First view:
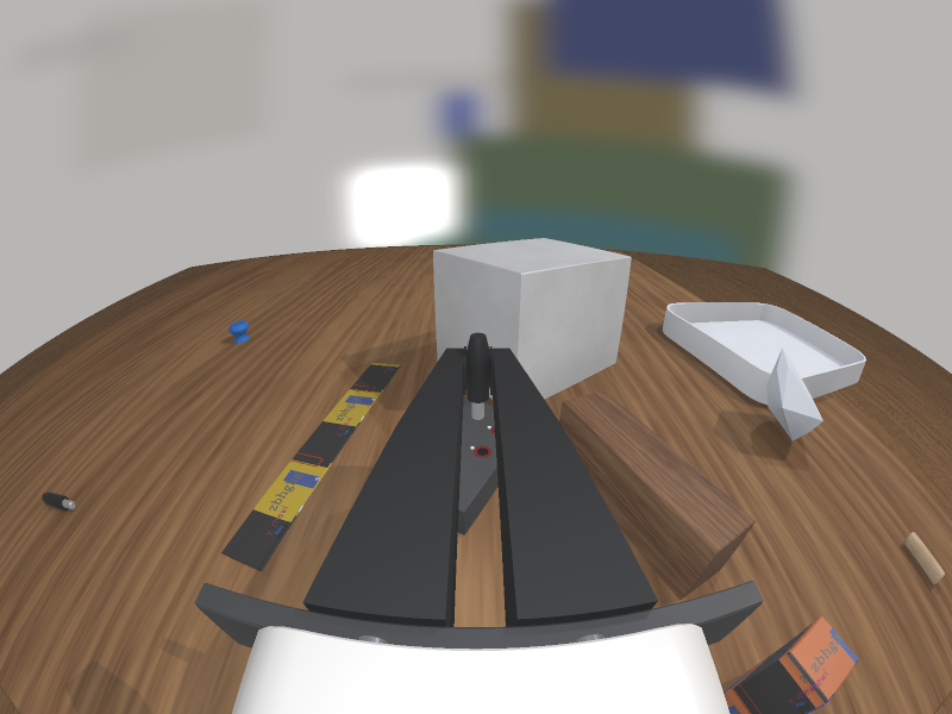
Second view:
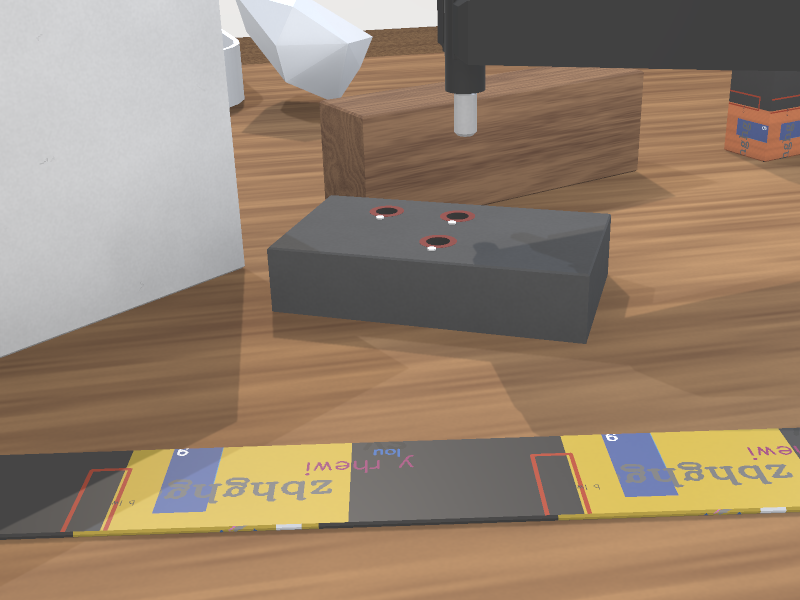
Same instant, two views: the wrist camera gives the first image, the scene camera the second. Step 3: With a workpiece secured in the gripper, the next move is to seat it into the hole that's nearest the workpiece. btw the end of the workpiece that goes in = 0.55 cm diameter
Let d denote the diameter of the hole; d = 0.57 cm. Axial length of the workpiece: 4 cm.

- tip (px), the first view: [477, 417]
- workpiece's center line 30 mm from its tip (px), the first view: [478, 357]
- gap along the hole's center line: 21.6 mm
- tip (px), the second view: [465, 134]
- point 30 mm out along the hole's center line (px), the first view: [483, 400]
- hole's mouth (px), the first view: [482, 451]
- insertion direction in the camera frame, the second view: [0.03, 0.92, 0.40]
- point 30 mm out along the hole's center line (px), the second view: [456, 98]
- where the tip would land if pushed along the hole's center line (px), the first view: [477, 453]
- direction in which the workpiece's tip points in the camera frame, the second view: [0.03, 0.92, 0.40]

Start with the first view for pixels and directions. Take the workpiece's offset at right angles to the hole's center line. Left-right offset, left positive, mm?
2.4 mm

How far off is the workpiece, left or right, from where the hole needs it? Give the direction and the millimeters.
2.4 mm left

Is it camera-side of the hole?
Yes.

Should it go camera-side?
No.
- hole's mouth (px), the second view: [457, 216]
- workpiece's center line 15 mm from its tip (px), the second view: [465, 72]
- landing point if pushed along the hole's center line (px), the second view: [465, 218]

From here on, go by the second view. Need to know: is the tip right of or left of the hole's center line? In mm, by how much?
right, 2.1 mm
